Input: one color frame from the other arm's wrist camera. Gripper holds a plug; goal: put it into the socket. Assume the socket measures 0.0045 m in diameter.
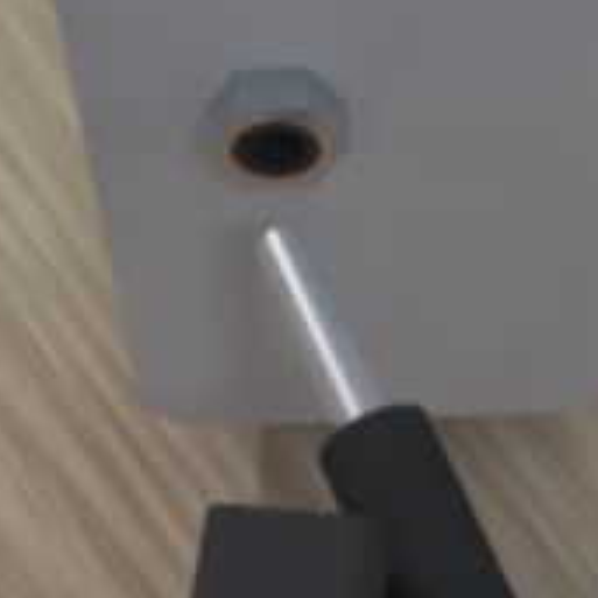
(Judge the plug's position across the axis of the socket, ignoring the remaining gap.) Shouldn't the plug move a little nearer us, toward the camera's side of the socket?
Yes

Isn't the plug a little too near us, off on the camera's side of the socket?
No

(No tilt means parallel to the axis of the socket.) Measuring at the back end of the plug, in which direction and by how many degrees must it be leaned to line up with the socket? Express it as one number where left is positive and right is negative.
+20.7°
